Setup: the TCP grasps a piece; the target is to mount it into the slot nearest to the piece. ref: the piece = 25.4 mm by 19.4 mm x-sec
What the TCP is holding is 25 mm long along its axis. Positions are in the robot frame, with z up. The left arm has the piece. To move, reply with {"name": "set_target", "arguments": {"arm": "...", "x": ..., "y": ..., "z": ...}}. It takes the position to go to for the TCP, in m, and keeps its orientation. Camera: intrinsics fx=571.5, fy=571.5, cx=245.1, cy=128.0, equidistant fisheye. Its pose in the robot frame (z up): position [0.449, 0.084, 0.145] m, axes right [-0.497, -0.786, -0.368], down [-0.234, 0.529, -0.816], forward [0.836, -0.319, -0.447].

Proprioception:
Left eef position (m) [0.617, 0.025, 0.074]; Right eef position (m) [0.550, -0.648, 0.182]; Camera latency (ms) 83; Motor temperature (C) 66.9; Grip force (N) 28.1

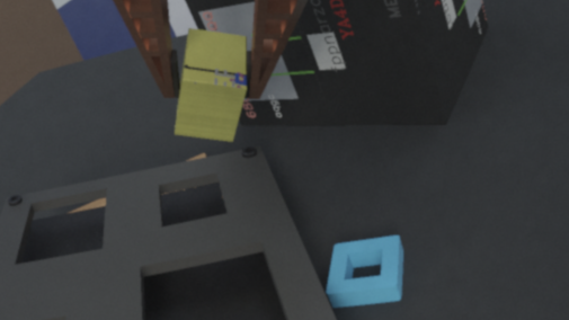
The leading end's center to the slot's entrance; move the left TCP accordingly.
{"name": "set_target", "arguments": {"arm": "left", "x": 0.628, "y": 0.042, "z": 0.042}}
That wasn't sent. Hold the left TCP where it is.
{"name": "set_target", "arguments": {"arm": "left", "x": 0.617, "y": 0.025, "z": 0.074}}
